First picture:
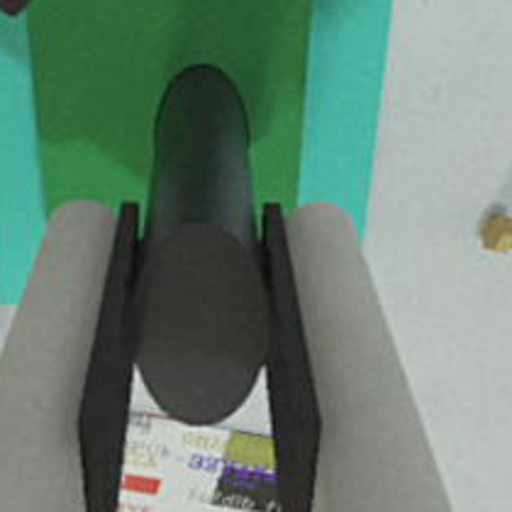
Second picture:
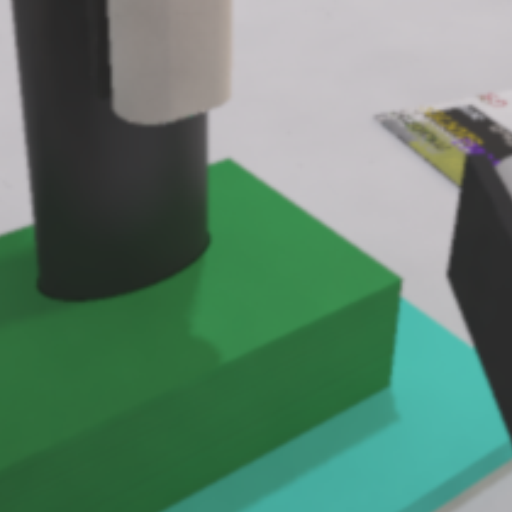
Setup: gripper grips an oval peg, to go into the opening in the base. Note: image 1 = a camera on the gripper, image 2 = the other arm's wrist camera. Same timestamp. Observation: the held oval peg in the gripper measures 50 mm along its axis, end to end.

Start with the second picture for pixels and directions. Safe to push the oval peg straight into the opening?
Yes. It's lined up and straight, so guide it straight in.
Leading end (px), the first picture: (201, 146)
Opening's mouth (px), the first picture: (201, 146)
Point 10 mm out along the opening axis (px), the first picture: (201, 172)
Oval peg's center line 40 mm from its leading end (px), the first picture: (200, 282)
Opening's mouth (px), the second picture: (126, 258)
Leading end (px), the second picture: (126, 257)
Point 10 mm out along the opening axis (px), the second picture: (124, 204)
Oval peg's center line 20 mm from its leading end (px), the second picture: (121, 146)
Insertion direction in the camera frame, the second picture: [0.00, 0.90, 0.44]
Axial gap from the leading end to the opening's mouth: 0 mm
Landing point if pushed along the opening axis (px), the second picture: (126, 258)
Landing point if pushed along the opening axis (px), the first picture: (201, 146)

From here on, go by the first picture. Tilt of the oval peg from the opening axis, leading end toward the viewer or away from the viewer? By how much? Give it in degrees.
0°

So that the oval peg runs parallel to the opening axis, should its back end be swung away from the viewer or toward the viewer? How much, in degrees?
0°
